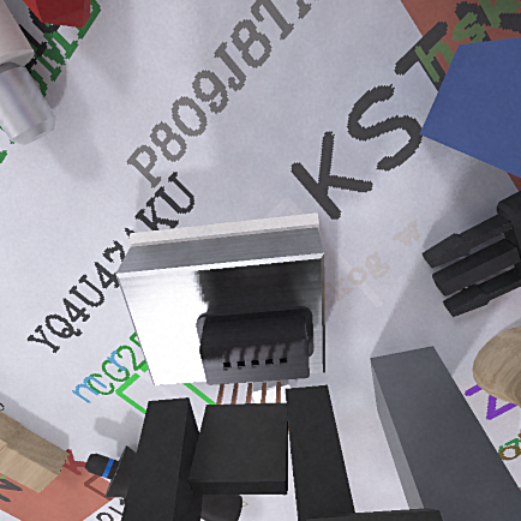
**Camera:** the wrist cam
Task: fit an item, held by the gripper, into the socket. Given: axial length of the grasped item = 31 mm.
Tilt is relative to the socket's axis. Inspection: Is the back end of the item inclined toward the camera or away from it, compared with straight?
The back end is inclined 3° toward the camera.
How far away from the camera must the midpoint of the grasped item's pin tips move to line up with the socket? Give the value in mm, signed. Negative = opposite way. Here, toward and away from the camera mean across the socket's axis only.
-3.8
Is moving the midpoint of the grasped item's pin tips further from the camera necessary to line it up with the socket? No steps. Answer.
no
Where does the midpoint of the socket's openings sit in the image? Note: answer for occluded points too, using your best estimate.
(255, 363)
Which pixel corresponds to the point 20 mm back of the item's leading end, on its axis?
(243, 445)
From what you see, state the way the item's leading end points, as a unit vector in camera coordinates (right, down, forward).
[0.09, -0.58, 0.81]
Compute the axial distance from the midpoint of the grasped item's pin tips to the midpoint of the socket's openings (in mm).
3.6
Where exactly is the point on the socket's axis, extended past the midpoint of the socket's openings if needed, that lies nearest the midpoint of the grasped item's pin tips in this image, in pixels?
(255, 372)
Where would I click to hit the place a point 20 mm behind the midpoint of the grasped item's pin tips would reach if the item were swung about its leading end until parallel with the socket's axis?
(248, 449)
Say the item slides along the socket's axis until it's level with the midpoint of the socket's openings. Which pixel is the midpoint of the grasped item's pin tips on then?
(250, 374)
